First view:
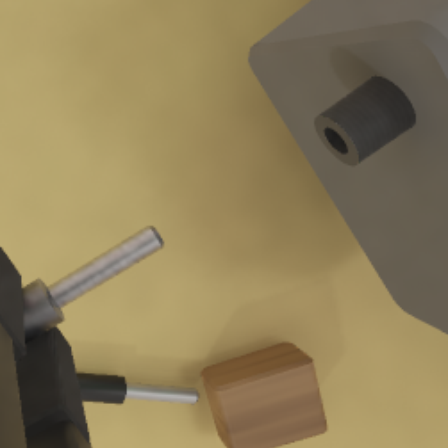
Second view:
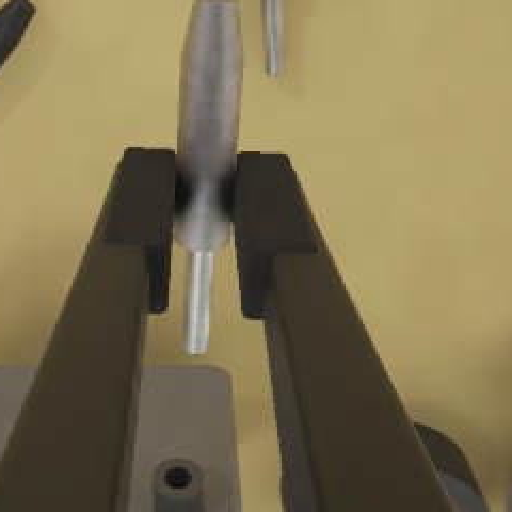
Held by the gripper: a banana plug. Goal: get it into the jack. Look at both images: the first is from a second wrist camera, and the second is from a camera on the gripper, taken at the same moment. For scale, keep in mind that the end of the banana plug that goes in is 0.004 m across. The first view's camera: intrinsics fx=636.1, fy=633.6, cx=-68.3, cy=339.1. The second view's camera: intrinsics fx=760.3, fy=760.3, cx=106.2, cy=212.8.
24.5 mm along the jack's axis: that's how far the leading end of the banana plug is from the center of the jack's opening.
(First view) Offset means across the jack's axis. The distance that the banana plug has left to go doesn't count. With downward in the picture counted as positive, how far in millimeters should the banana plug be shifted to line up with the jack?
+3.6 mm

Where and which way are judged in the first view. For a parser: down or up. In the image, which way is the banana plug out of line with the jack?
up

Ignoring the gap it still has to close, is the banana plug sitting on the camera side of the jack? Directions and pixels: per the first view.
No

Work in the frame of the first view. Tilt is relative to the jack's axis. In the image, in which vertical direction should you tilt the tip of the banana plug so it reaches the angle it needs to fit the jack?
Up

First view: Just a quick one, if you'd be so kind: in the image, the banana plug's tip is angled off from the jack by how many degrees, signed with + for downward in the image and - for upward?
+5°
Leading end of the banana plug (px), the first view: [159, 234]
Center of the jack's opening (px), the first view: [336, 140]
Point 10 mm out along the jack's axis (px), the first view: [267, 189]
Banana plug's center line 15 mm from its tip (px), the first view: [68, 289]
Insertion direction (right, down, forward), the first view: [0.77, -0.58, -0.28]
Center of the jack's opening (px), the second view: [178, 478]
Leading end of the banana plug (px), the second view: [195, 349]
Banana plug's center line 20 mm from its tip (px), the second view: [202, 225]
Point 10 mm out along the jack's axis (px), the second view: [176, 431]
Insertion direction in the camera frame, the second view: [0.07, 0.87, 0.48]
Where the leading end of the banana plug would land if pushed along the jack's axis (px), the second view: [197, 469]
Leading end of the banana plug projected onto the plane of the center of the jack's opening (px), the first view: [317, 121]
